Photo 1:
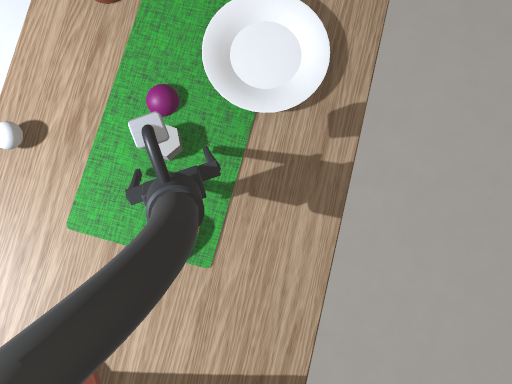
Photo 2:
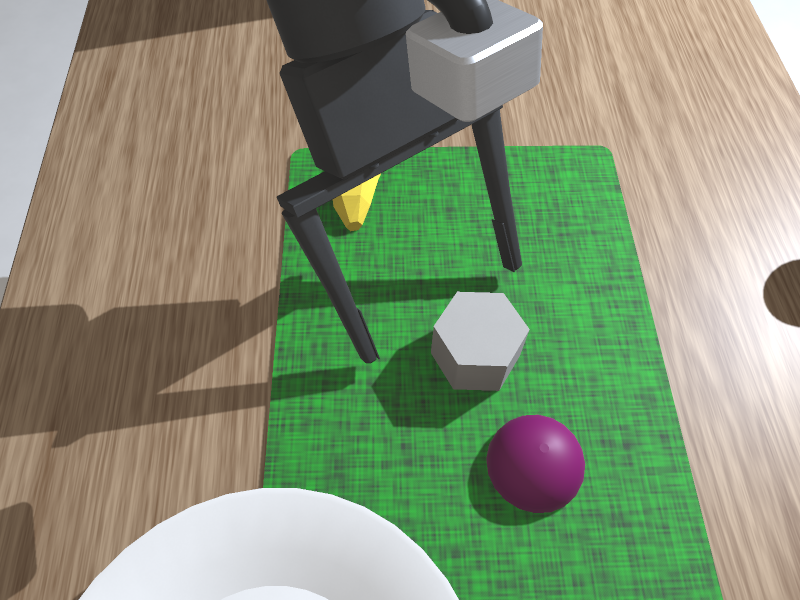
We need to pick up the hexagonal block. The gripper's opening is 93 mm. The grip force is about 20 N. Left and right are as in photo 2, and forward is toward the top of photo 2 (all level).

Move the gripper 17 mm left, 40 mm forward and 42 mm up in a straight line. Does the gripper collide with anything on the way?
No.
